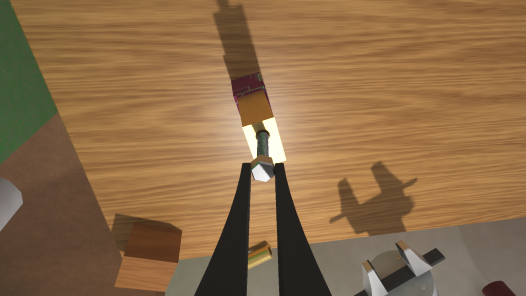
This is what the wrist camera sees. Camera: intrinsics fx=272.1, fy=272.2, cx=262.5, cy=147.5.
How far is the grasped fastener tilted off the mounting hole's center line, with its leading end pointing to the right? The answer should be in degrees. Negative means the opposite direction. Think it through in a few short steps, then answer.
Leading end at [263, 137]
30 mm back along its center line: [263, 159]
If it were straight, that would be at [270, 162]
The difference has a component of 6.2 px to the left
At about 1.68 px/mm, that's 6.2 / 1.68 = 3.7 mm
Its back end leans asin(3.7 / 30) = 7° that way, so its leading end points to the right
So: 7
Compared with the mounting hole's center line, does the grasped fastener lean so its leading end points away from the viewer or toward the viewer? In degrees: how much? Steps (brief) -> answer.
Leading end at [263, 137]
30 mm back along its center line: [263, 159]
If it were straight, that would be at [270, 162]
The difference has a component of 5.0 px toward the viewer
At about 1.35 px/mm, that's 5.0 / 1.35 = 3.7 mm
Its back end leans asin(3.7 / 30) = 7° that way, so its leading end points away from the viewer
So: Away, 7°
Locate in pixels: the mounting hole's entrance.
[262, 135]
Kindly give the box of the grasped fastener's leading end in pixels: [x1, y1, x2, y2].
[257, 132, 268, 142]
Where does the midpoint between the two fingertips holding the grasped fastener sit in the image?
[262, 166]
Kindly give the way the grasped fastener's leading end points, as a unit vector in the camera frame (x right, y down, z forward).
[0.00, -0.47, 0.88]
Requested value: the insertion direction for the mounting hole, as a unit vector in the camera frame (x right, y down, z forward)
[-0.15, -0.54, 0.83]
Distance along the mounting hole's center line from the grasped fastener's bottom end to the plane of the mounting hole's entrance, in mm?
2.0 mm
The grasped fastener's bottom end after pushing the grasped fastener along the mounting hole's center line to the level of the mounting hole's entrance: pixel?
[262, 135]
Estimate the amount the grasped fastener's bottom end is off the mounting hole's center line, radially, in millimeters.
0.1 mm
